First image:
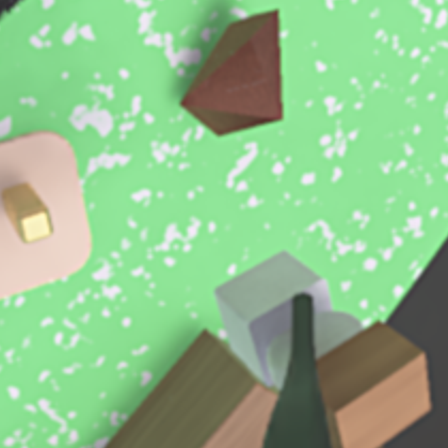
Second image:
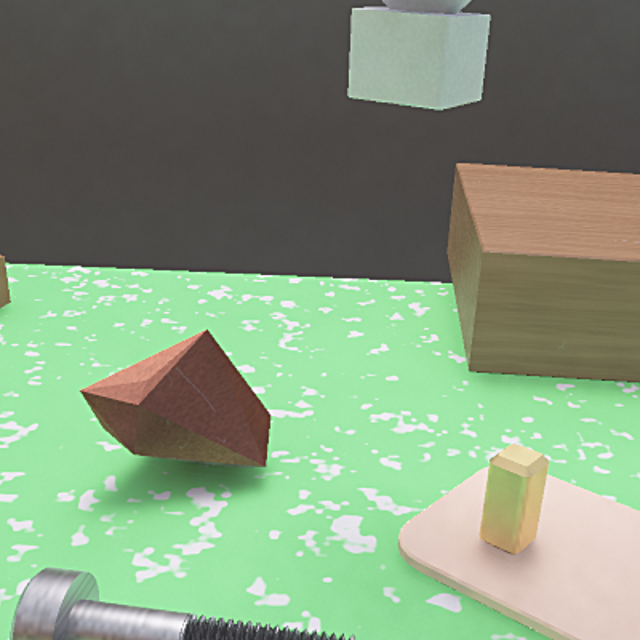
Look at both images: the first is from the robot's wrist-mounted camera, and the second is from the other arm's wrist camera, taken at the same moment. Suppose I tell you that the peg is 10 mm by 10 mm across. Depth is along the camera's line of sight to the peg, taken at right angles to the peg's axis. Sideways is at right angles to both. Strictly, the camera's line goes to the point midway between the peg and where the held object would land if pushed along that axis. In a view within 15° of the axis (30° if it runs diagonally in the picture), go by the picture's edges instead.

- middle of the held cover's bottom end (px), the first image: [258, 300]
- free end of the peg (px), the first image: [36, 227]
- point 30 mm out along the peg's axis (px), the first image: [69, 275]
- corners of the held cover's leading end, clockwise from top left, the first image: [211, 288], [286, 246], [301, 311], [232, 352]
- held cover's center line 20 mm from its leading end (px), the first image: [308, 344]
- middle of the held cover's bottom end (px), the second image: [415, 98]
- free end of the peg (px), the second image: [520, 454]
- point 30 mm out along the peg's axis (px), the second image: [542, 317]
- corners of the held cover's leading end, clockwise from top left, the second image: [345, 97], [393, 88], [483, 100], [441, 110]
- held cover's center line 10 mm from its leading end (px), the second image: [420, 42]
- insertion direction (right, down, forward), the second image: [-0.06, 0.89, 0.46]
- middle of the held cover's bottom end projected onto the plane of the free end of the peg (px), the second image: [392, 400]
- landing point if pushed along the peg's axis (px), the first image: [144, 196]

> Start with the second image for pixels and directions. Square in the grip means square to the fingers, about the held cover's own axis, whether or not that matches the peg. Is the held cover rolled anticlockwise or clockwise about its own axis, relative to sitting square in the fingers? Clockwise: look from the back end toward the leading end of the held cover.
anticlockwise

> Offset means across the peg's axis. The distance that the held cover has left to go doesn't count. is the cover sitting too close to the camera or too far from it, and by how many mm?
too far from the camera, 18.1 mm

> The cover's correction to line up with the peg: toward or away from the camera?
Toward

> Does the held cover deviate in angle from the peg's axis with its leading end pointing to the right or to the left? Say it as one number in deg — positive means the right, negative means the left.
0

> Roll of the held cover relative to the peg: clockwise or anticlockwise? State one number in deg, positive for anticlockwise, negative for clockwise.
9

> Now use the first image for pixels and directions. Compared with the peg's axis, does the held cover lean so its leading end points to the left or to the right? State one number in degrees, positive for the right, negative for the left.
0
